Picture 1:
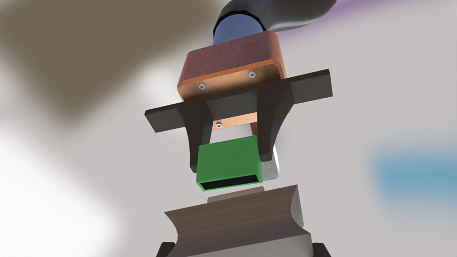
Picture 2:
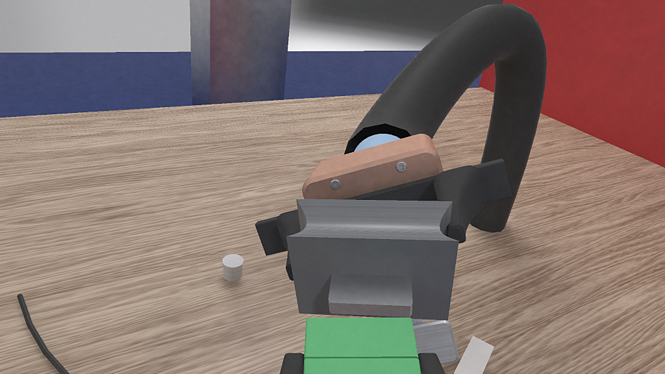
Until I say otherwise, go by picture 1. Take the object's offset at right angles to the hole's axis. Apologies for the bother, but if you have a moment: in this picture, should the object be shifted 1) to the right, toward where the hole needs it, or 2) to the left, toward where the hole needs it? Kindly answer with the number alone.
2
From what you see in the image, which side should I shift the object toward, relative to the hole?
The left
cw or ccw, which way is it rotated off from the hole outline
cw
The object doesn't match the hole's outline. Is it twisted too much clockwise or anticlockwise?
clockwise
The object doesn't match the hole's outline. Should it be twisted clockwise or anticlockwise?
anticlockwise
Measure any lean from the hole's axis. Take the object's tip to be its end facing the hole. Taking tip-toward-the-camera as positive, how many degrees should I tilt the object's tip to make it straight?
1.5 degrees
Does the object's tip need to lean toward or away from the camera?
It needs to lean toward the camera.
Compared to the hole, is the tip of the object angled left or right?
Left.
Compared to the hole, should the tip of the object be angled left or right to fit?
Right.
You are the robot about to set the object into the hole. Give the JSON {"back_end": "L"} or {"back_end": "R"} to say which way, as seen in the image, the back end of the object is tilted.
{"back_end": "R"}
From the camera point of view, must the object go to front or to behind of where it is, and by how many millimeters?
To behind, 3.1 mm
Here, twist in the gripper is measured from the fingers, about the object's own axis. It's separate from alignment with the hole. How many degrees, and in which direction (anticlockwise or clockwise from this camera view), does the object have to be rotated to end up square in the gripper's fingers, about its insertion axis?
15.1°, clockwise
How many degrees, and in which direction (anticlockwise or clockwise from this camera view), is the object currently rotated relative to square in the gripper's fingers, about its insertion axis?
15.1°, anticlockwise
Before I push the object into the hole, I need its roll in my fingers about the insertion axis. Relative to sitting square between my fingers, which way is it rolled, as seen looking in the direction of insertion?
Counterclockwise
